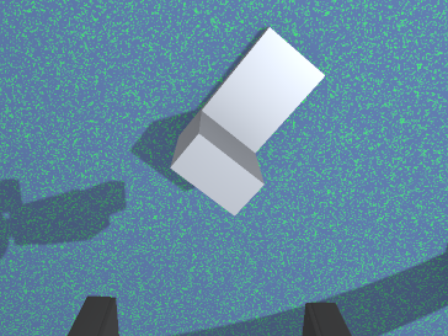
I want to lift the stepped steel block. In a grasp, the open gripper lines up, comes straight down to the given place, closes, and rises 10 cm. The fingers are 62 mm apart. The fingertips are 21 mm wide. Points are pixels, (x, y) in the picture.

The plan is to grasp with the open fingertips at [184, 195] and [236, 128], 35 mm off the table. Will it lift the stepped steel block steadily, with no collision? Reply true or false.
true
